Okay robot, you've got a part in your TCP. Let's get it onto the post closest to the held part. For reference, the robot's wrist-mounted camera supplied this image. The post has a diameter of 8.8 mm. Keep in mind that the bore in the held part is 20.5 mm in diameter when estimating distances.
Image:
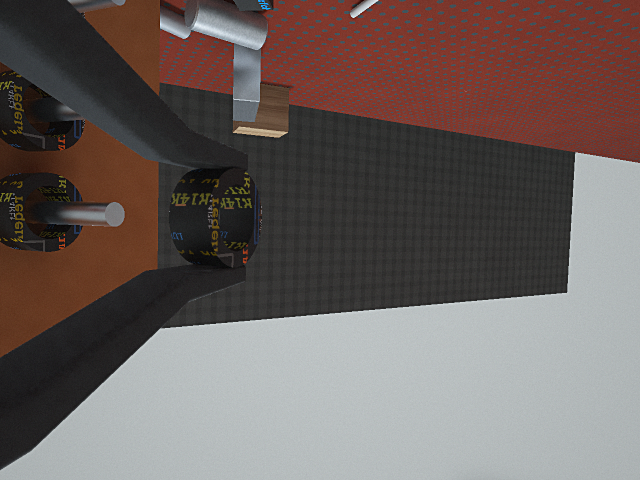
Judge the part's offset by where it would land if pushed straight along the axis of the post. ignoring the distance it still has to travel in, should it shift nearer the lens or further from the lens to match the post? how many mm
further from the lens, 4 mm
